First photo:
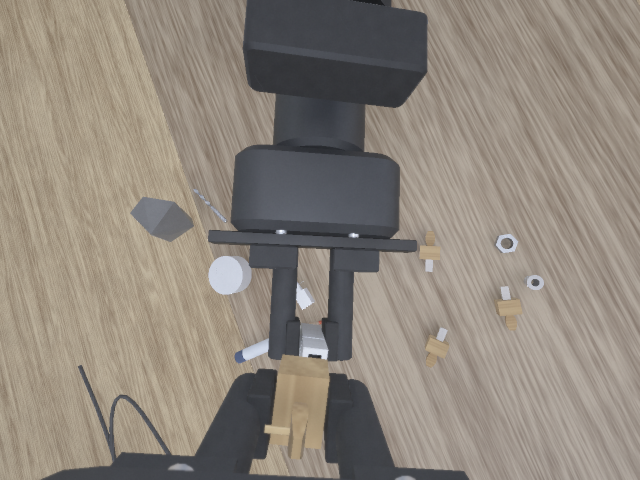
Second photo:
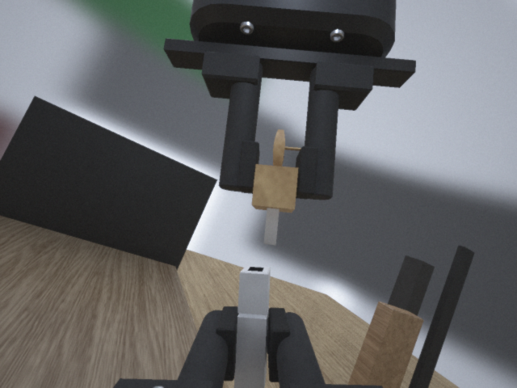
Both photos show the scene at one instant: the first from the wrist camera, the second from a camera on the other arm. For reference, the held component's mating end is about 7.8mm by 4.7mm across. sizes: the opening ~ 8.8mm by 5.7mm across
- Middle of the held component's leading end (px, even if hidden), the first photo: (302, 370)
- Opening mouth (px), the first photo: (313, 365)
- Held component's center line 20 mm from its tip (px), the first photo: (300, 396)
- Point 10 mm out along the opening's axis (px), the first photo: (315, 374)
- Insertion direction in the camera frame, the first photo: [-0.09, 0.02, 1.00]
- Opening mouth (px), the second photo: (256, 269)
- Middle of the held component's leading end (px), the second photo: (269, 244)
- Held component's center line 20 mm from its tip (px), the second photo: (274, 193)
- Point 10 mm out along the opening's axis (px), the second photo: (257, 243)
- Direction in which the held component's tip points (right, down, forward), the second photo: [-0.10, 0.98, -0.14]
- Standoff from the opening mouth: 10.0 mm
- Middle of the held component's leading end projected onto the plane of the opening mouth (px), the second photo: (268, 270)
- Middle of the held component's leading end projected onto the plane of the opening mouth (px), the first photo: (301, 361)

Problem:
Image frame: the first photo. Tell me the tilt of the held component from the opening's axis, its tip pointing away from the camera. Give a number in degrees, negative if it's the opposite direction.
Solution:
-1

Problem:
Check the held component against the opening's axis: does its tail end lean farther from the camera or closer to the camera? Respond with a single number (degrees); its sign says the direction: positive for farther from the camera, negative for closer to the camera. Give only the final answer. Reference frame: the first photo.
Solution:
+1

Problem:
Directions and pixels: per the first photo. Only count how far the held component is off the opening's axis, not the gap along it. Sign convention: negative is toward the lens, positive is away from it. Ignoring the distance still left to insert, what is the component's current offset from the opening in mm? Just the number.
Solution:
-2.2

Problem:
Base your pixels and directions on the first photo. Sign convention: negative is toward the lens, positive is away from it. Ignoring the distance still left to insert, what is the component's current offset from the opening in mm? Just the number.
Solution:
-2.2

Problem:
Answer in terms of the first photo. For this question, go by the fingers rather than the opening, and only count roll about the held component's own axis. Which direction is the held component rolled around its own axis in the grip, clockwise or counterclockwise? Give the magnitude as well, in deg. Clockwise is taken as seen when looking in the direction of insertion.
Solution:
3° clockwise

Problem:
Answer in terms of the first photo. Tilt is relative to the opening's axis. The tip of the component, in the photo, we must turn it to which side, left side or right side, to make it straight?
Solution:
left

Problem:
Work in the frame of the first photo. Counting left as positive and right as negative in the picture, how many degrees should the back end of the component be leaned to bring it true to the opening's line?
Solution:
-4°
